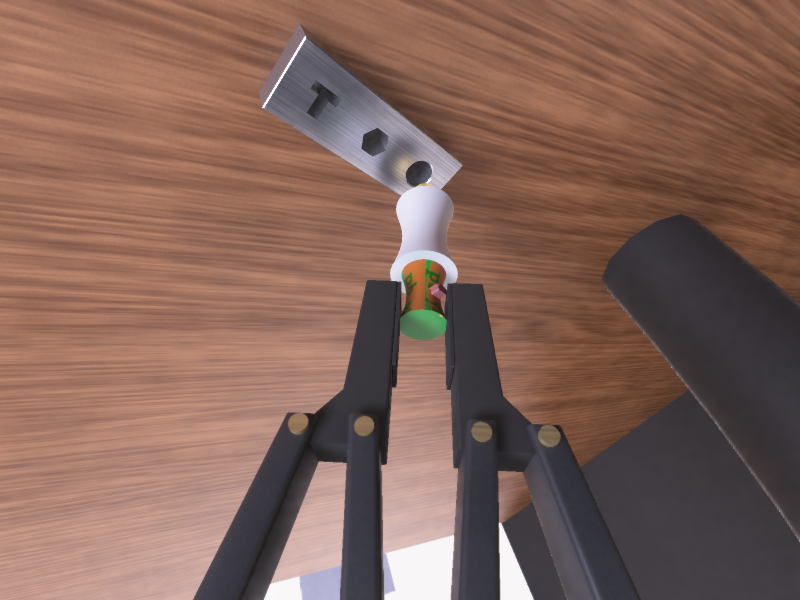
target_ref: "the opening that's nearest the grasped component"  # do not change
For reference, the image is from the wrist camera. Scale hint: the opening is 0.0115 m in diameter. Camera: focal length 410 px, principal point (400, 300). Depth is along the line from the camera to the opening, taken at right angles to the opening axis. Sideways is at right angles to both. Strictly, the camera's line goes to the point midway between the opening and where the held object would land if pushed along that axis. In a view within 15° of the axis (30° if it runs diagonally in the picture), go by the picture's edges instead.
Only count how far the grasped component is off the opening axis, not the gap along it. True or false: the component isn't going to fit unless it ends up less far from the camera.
True
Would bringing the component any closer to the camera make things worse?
No
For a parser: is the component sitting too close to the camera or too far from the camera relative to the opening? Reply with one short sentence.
It is too far from the camera.
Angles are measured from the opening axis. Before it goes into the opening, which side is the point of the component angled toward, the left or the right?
It's angled toward the right.
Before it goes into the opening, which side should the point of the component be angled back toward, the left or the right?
It should be angled back toward the left.
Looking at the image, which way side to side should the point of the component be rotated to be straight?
Left
